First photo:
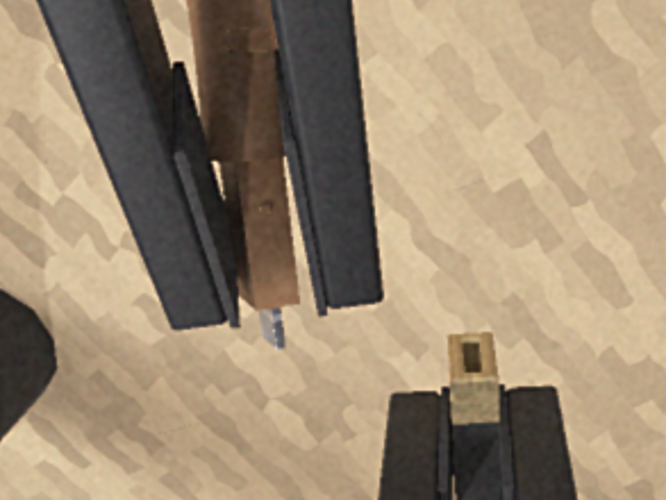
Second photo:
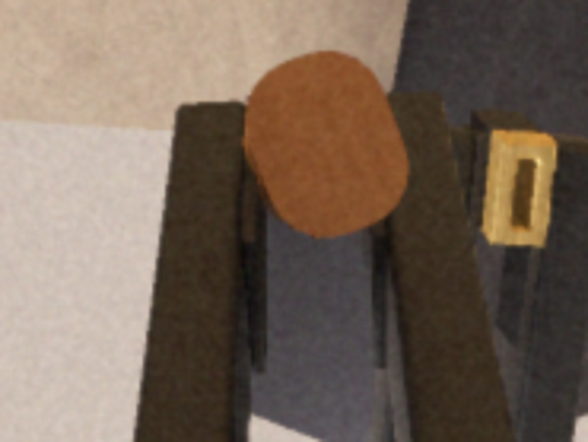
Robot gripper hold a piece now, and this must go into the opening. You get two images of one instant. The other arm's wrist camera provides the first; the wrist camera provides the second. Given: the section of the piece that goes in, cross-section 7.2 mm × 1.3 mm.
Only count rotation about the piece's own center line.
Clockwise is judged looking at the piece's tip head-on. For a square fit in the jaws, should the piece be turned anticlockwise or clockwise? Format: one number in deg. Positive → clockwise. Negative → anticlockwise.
-18
